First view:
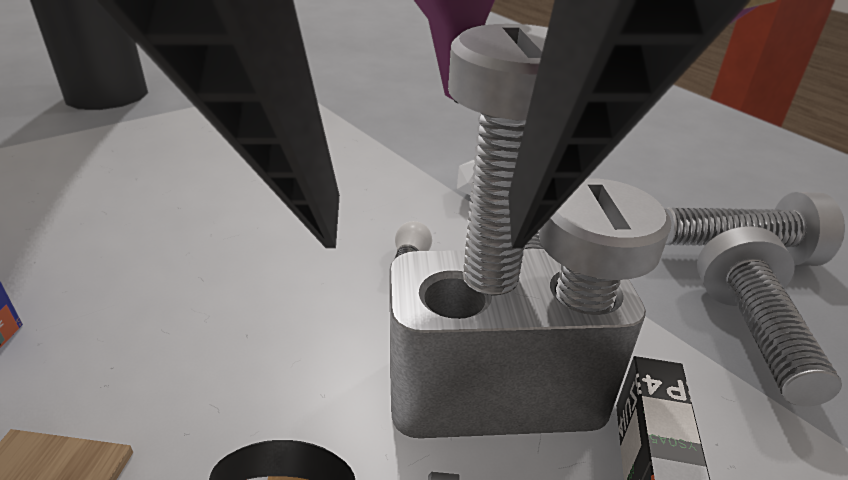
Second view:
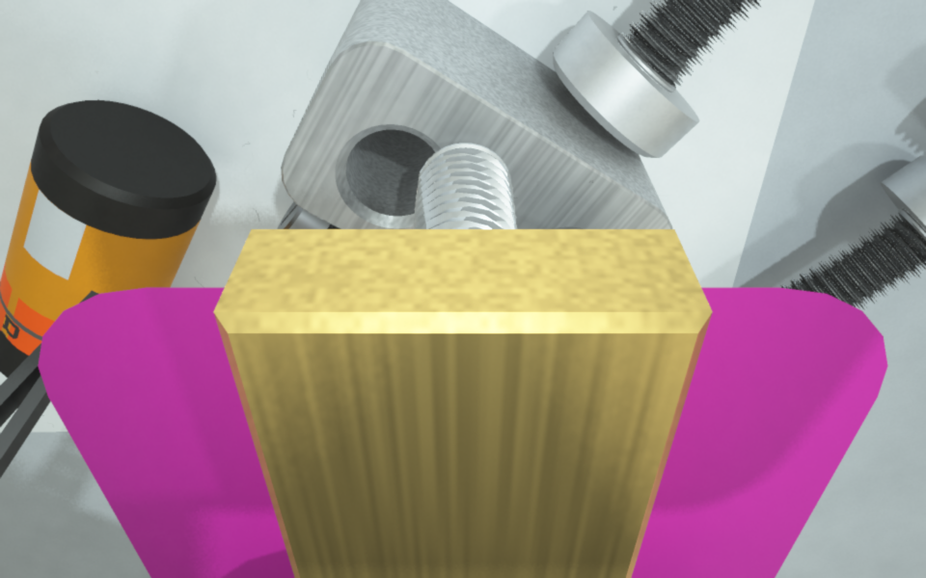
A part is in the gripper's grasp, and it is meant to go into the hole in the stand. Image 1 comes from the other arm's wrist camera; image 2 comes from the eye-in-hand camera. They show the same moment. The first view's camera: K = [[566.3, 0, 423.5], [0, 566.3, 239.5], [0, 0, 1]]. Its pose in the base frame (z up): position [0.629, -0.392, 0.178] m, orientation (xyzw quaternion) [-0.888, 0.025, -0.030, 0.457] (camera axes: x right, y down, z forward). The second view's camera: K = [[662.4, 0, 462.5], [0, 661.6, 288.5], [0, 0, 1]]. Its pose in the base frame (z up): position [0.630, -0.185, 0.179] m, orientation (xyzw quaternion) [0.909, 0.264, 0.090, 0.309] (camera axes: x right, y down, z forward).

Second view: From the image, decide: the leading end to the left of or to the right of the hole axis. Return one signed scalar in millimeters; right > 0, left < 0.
15

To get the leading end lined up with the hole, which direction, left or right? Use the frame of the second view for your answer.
Left
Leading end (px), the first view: (490, 277)
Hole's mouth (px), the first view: (455, 293)
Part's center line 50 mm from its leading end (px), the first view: (508, 147)
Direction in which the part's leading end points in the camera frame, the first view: [-0.04, 0.81, 0.59]
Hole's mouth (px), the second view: (393, 179)
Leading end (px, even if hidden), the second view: (464, 183)
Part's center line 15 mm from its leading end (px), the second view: (465, 221)
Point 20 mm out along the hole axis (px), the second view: (384, 230)
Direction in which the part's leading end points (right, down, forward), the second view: [0.00, -0.62, 0.79]
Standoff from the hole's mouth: 0 mm
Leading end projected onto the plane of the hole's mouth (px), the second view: (464, 182)
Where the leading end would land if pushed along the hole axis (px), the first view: (490, 278)

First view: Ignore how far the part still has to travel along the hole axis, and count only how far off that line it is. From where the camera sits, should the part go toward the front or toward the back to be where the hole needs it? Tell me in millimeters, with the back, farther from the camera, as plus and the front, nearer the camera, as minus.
-10 mm

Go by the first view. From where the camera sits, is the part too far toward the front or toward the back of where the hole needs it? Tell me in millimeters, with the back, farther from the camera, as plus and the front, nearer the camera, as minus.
+10 mm

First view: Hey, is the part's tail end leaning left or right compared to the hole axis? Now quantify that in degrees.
Right, 0.5 degrees
